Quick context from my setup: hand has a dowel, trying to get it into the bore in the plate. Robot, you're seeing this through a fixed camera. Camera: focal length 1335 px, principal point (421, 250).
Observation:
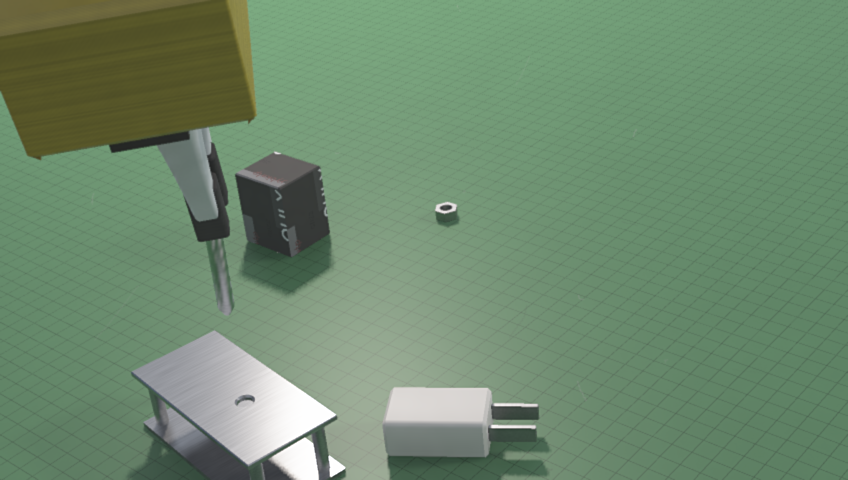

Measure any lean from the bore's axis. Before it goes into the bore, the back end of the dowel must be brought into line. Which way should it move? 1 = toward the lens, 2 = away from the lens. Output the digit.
2
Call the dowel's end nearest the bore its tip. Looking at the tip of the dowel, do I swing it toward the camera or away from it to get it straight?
Toward
